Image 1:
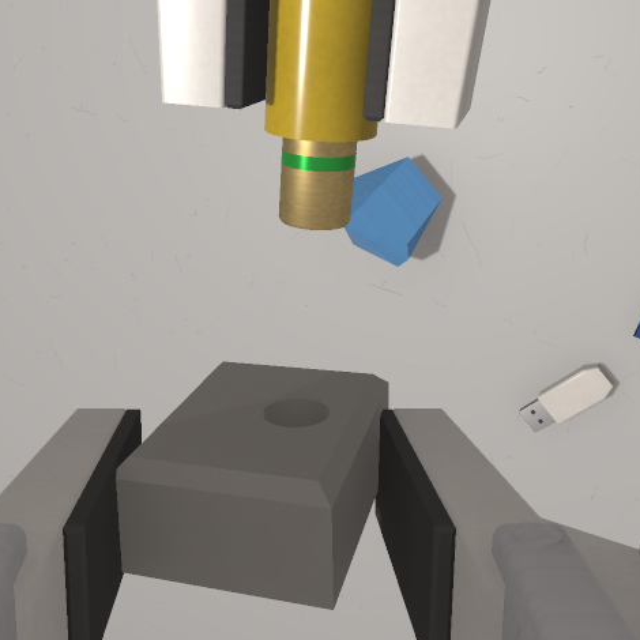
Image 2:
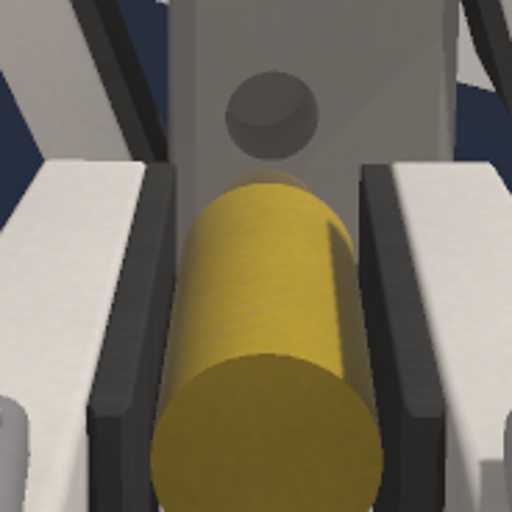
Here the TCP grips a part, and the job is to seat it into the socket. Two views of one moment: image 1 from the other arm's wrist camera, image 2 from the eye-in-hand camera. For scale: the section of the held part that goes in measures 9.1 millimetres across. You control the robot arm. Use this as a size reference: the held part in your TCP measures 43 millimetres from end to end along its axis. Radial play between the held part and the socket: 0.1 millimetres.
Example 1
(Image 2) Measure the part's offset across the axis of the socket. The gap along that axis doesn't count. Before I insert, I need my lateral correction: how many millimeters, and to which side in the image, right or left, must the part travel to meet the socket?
3.1 mm, right
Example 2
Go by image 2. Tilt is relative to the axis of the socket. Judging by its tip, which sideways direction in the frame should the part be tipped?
Left
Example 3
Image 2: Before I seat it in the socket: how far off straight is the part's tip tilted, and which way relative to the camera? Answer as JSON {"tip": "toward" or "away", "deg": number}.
{"tip": "away", "deg": 4}
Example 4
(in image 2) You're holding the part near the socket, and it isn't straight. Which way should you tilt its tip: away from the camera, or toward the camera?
toward
